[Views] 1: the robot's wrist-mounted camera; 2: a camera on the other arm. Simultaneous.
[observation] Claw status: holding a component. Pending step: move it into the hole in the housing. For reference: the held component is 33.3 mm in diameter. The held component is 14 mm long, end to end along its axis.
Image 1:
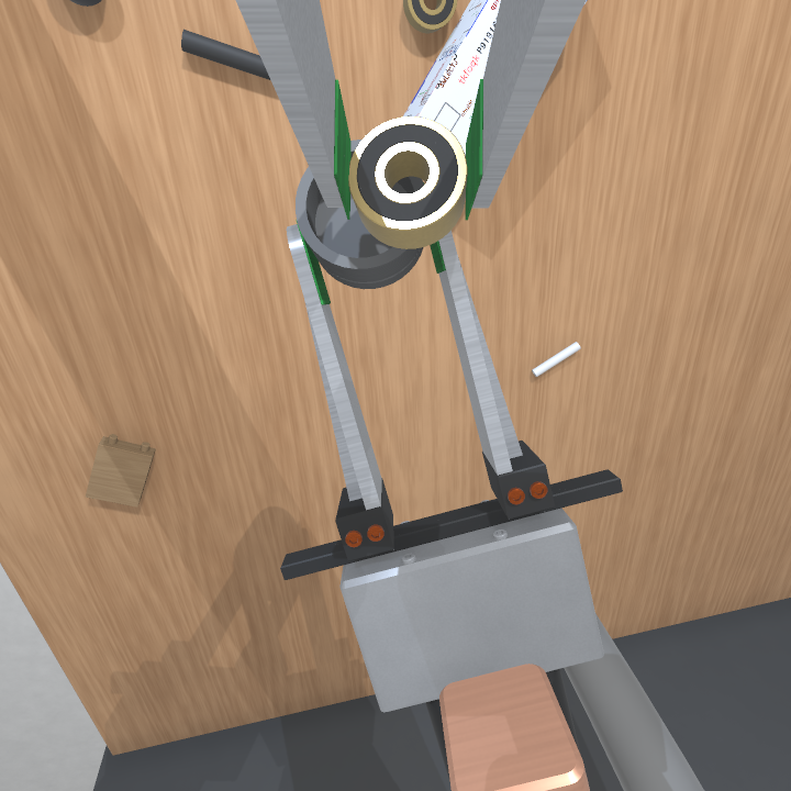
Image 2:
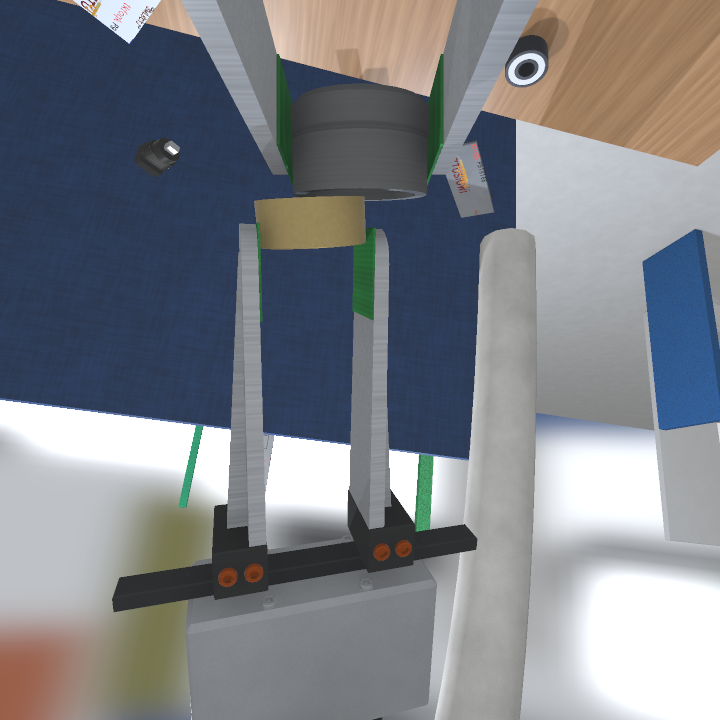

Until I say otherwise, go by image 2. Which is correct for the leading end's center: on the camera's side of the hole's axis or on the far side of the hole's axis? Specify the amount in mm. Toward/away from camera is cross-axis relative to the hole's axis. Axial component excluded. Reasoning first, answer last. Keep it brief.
Image 2: leading end at [309, 199], hole at [360, 195]
Image 1: leading end at [410, 196], hole at [360, 203]
Let g be the gap along the axis, d the offset away from image 2's camera, and s the offset to the right in image 2
s ≈ -15.4 mm
In image 2 it looks 1.0 mm out along the axis: 1.0 g + 0.09 d = 1.0
In image 1 it looks -1.9 mm out along the axis: 0.42 g + 0.91 d + 0.05 s = -1.9
Solving: g = 1.2 mm, d = -1.8 mm
Final answer: Camera's side, 1.8 mm
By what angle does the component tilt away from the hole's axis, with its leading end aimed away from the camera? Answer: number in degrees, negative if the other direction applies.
-3
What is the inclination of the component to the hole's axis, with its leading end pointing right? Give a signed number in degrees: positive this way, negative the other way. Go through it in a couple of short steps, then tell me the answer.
Leading end at [309, 199]
10 mm back along its center line: [312, 233]
If it were straight, that would be at [310, 233]
The difference has a component of 1.4 px right
At about 3.23 px/mm, that's 1.4 / 3.23 = 0.4 mm
Its rear end leans asin(0.4 / 10) = 2° that way, so its leading end points left
Final answer: -2
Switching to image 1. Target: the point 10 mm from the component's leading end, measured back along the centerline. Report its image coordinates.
[407, 179]
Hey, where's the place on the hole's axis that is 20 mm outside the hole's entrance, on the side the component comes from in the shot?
[351, 171]
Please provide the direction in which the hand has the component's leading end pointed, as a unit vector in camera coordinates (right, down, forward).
[0.10, 0.09, 0.99]
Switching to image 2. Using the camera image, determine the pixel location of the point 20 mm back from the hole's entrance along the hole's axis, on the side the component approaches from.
[360, 261]
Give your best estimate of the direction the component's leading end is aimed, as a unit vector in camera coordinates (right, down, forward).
[-0.04, -0.95, -0.31]
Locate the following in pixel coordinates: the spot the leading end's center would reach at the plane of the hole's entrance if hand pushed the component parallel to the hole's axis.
[309, 194]
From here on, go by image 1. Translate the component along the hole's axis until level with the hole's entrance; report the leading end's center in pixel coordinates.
[410, 198]
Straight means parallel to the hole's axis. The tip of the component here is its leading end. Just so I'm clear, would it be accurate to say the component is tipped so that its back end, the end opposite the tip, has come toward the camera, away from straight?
No
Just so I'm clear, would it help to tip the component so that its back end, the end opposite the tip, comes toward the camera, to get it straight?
Yes
